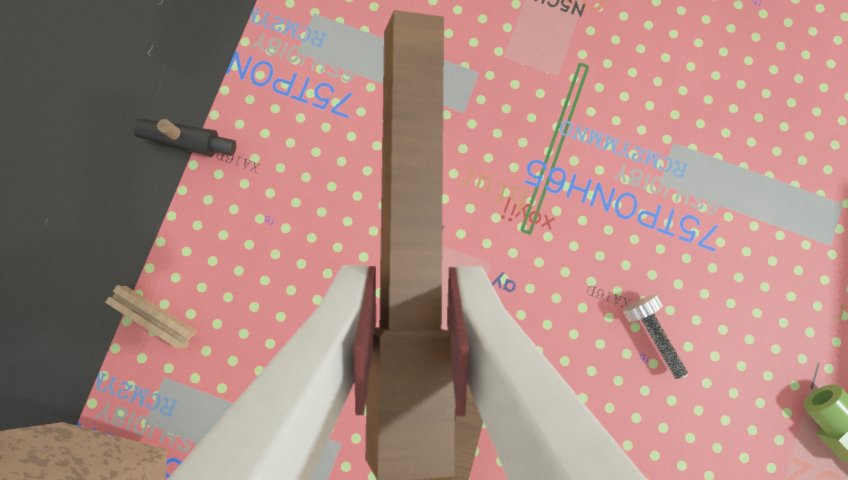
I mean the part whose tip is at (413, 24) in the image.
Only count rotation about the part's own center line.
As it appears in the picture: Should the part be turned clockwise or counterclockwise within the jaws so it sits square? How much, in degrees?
counterclockwise, 14°
